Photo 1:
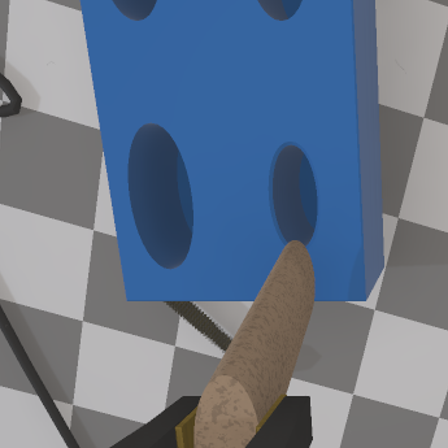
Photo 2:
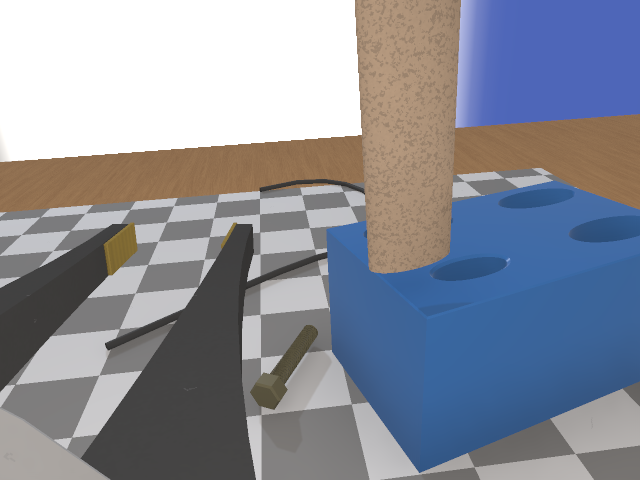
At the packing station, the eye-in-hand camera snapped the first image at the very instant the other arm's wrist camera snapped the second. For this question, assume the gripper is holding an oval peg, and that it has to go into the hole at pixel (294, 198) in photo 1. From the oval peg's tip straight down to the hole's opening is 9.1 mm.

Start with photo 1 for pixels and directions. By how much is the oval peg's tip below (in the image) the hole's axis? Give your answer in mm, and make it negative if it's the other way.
25.2

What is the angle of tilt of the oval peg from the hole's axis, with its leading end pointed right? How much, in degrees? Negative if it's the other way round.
-4

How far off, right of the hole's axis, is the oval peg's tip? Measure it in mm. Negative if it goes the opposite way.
0.2

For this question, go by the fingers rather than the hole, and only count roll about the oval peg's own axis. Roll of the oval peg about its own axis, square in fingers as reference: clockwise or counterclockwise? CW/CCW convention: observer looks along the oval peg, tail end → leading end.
clockwise

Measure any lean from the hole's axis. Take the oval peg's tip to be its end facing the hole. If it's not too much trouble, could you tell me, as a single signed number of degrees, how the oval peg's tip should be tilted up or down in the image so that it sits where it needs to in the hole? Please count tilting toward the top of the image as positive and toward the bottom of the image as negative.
-5°

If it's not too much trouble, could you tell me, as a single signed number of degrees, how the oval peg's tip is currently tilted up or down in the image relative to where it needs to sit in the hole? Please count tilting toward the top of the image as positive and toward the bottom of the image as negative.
+5°

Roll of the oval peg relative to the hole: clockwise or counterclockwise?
clockwise

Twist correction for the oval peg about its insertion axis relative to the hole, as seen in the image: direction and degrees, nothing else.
counterclockwise 5°
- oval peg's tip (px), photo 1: [295, 287]
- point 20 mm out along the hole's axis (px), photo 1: [280, 204]
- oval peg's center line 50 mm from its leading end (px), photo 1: [272, 343]
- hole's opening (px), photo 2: [470, 266]
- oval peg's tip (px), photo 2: [409, 259]
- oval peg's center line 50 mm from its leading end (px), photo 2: [409, 107]
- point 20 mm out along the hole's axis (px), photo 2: [475, 213]
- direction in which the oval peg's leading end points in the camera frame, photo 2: [0.09, 0.86, 0.51]
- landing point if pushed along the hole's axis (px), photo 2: [409, 283]
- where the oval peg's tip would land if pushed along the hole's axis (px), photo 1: [301, 281]
